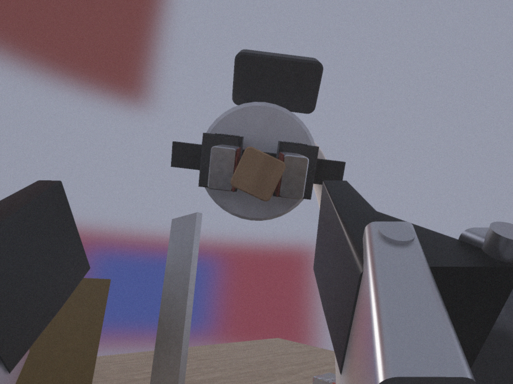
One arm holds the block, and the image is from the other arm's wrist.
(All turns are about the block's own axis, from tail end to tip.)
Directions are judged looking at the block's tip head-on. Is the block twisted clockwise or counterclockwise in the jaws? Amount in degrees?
Clockwise, 19°

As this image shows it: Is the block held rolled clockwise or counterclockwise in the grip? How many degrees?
Clockwise, 19°

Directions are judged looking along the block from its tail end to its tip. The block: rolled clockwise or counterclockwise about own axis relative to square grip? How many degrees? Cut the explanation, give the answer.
Counterclockwise, 19°
